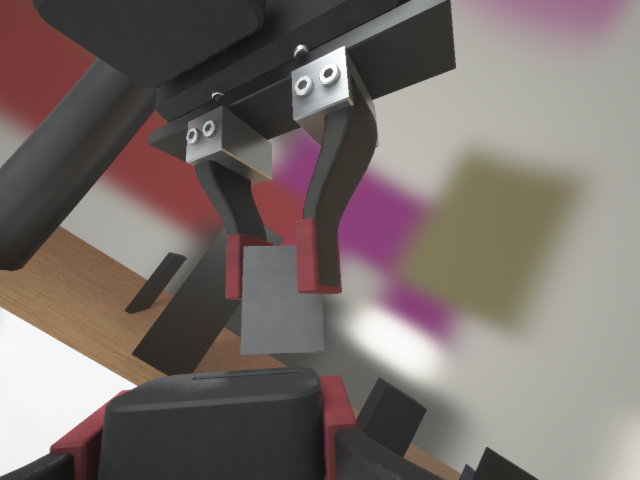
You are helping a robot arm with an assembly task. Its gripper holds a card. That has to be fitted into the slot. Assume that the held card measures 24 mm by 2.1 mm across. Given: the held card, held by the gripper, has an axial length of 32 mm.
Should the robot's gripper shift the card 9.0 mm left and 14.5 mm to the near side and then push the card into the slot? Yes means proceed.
Yes. It's already straight, so go ahead.
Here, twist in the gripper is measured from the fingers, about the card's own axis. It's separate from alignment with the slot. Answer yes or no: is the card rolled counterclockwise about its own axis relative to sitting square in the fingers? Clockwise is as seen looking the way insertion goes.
yes
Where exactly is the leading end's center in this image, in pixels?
(282, 353)
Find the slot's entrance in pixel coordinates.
(248, 374)
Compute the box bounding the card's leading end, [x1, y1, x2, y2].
[240, 351, 323, 355]
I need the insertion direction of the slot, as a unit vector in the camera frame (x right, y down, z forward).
[0.05, 0.97, -0.22]
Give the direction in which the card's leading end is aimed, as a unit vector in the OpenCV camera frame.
[0.03, 0.98, -0.22]
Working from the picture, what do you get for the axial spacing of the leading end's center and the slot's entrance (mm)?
2.0 mm
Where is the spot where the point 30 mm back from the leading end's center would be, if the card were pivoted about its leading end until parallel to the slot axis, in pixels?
(280, 252)
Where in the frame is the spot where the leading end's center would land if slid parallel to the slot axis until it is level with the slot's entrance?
(283, 360)
